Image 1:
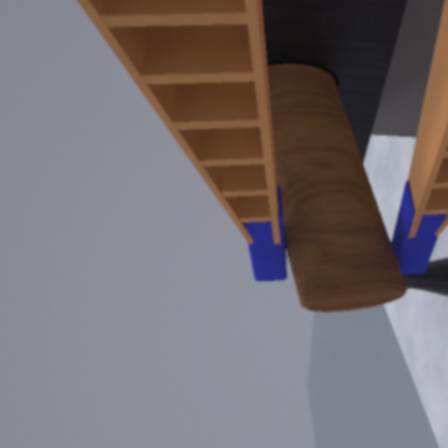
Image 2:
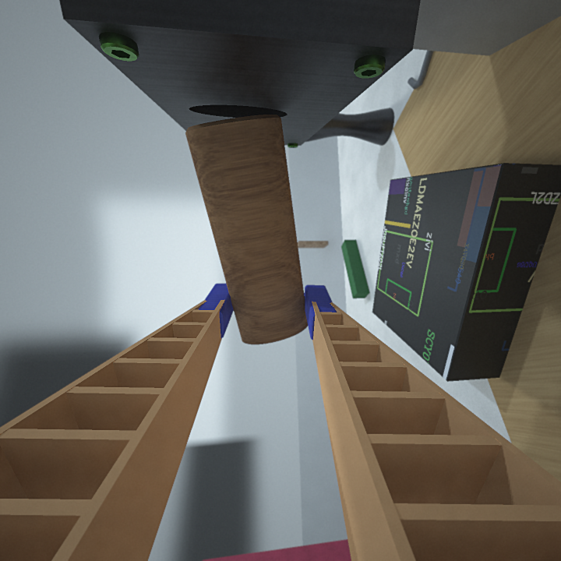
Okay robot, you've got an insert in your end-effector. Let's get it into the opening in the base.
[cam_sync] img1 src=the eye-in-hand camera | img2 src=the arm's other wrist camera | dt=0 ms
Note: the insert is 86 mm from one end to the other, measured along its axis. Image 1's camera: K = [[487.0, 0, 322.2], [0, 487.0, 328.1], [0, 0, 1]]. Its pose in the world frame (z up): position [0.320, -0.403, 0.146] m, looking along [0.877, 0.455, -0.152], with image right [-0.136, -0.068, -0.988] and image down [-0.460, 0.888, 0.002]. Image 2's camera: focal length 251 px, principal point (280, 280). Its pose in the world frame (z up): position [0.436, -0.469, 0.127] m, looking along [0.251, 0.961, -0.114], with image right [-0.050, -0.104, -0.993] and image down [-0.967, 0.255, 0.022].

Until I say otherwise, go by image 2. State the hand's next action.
Swing the insert's tail end 11 degrees left and 3 degrees to the near side, pivoting on its tip. Twist it 5 degrees counterclockwise, as seen from its tail end. Move the insert 2 mm right and 2 mm to the far side. Then push it straight in.
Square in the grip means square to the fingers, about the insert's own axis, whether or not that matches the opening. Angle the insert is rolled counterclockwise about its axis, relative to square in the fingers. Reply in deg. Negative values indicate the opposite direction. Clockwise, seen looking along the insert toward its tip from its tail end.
-12
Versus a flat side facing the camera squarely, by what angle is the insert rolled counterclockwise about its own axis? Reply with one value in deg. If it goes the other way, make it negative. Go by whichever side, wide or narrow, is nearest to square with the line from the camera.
-4
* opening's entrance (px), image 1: (294, 80)
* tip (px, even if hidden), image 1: (289, 80)
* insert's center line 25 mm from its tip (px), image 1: (306, 135)
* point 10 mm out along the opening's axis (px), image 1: (295, 99)
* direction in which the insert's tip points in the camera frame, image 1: [-0.24, -0.90, 0.37]
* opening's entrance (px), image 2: (239, 112)
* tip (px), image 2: (233, 121)
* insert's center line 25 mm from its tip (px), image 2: (249, 199)
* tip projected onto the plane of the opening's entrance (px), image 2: (233, 110)
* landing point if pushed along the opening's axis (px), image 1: (289, 74)
